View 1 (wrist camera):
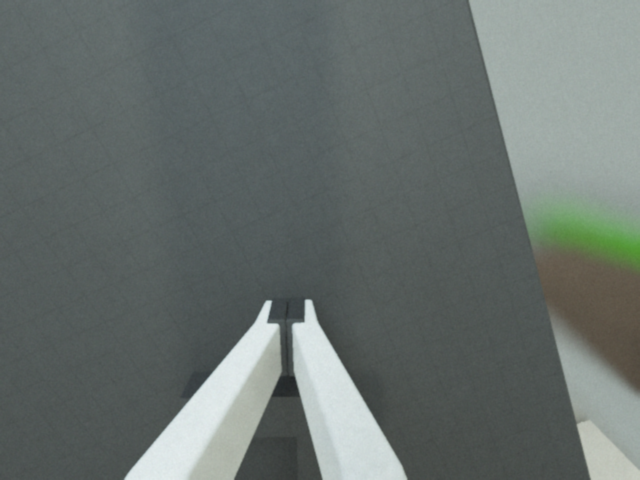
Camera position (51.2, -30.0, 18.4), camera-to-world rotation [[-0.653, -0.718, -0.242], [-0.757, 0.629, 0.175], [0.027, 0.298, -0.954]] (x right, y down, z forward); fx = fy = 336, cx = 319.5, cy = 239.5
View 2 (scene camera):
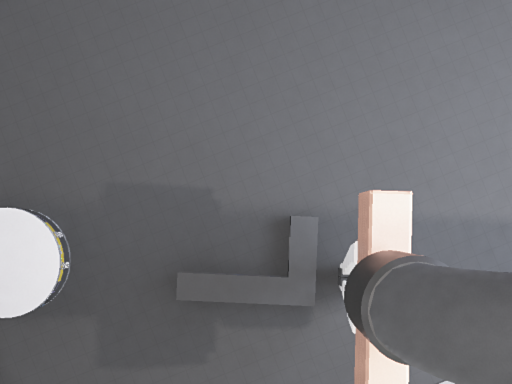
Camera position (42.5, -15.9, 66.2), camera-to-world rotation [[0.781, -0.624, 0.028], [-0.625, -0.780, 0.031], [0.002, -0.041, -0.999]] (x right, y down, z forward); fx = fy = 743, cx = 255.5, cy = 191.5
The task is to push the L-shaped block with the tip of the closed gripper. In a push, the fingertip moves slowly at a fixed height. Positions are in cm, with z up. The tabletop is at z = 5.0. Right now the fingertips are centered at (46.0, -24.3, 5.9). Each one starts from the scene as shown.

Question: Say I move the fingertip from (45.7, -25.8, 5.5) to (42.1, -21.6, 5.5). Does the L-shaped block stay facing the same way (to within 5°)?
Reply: Yes

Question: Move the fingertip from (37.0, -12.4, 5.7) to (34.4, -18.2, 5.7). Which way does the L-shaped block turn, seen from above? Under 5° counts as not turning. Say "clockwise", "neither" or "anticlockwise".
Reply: anticlockwise

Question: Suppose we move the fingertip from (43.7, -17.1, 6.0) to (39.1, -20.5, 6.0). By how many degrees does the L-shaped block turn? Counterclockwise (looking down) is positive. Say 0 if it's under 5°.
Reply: 0

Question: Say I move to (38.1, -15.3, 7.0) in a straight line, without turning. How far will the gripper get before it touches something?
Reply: About 1.9 cm

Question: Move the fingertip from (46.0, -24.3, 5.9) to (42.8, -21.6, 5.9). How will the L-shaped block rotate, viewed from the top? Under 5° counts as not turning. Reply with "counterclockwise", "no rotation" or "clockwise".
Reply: no rotation

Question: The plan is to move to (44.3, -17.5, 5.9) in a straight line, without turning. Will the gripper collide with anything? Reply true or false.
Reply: true
